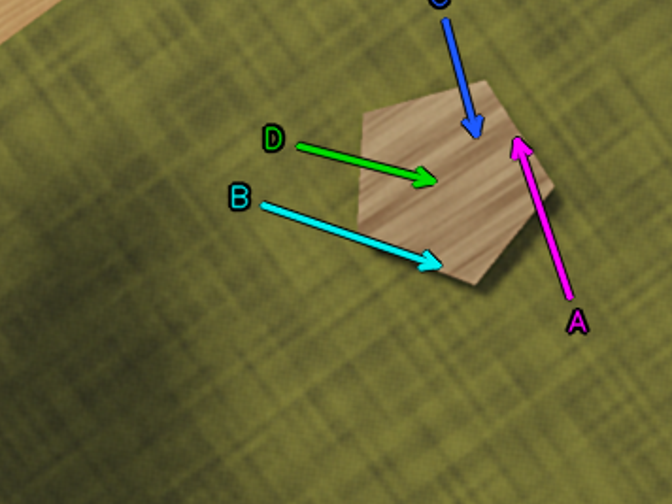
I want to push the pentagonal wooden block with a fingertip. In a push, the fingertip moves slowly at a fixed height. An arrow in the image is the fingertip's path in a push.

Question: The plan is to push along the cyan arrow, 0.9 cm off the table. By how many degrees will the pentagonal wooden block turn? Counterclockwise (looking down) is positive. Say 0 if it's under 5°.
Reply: 43
